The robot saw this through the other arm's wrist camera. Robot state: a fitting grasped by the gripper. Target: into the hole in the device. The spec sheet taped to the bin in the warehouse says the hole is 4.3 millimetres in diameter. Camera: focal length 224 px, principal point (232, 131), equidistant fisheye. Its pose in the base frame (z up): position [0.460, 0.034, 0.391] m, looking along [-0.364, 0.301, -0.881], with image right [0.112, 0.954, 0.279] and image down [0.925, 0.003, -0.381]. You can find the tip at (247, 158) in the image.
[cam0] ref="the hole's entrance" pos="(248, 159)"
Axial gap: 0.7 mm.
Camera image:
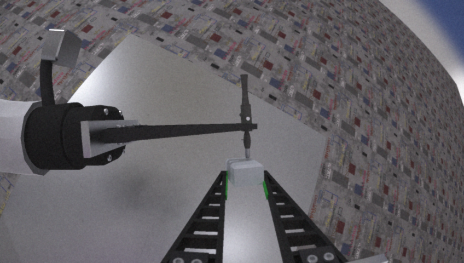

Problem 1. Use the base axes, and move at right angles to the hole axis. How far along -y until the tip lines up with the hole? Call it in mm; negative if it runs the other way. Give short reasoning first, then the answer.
Move right ≈ 0.2 mm, along [0.10, 0.93, 0.35]
Move farther from the camera ≈ -3.9 mm, along [-0.42, 0.36, -0.84]
y: 0.2 × 0.93 + -3.9 × 0.36 = -1.2 mm
Final answer: 1.2

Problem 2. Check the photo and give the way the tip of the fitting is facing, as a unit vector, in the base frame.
[0.90, 0.07, -0.42]

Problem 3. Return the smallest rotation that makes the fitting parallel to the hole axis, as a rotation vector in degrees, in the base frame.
[0, 0, 0]

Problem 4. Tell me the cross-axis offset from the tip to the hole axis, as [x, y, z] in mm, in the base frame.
[1.7, -1.2, 3.4]

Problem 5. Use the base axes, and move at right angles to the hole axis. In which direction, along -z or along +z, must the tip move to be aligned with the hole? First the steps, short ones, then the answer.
Move right ≈ 0.2 mm, along [0.10, 0.93, 0.35]
Move farther from the camera ≈ -3.9 mm, along [-0.42, 0.36, -0.84]
z: 0.2 × 0.35 + -3.9 × -0.84 = 3.3 mm
Final answer: +z

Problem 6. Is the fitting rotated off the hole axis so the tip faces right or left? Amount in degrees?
0 deg

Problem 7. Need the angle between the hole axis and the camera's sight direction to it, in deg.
79 deg

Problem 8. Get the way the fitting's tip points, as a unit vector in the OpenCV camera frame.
[0.05, 1.00, 0.06]

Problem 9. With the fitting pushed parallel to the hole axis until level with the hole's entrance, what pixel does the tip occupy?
(247, 158)

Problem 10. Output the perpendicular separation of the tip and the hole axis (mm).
3.9 mm
